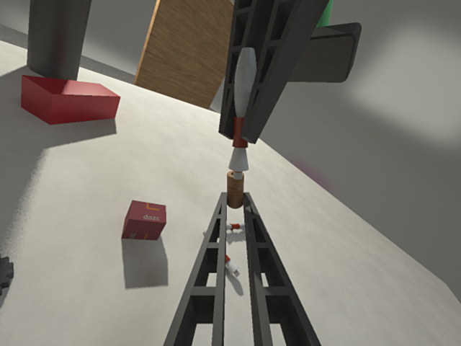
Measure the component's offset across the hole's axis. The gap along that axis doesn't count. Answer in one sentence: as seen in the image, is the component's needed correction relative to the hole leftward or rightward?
Its needed correction is leftward.
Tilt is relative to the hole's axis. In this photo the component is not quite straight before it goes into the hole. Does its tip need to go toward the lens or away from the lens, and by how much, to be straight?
Away from the lens, 4.9°
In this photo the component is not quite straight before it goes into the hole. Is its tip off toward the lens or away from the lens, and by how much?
Toward the lens, 4.9°
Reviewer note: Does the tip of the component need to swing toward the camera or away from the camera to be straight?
The tip needs to swing 4.9° away from the camera.
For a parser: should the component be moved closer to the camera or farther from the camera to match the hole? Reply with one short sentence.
It should be moved farther from the camera.
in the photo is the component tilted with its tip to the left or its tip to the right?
left
